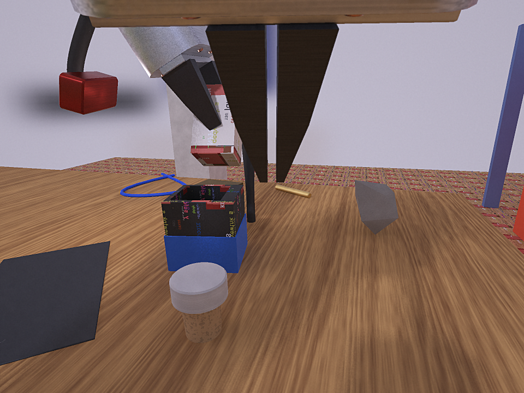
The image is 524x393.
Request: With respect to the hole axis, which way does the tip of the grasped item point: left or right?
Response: Left
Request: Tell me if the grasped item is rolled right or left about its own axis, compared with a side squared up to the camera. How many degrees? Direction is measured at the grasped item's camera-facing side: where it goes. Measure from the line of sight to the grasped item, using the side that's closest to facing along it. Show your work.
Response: Across its tip, its midline runs from (198, 160) to (236, 160)
Square to the camera, that would run from (197, 158) to (237, 161)
So it's rolled about 15° left
Answer: Left, 15°
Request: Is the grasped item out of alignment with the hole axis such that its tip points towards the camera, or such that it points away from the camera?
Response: Towards
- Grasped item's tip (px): (217, 160)
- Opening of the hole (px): (202, 192)
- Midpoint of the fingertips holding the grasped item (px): (223, 122)
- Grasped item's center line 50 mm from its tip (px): (220, 112)
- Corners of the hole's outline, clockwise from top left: (169, 200), (186, 185), (230, 185), (220, 200)
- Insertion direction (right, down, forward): [0.02, 0.95, 0.30]
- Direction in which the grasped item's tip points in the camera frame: [-0.03, 0.98, -0.20]
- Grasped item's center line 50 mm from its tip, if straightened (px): (213, 106)
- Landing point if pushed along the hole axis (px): (219, 188)
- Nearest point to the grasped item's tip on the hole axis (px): (199, 163)
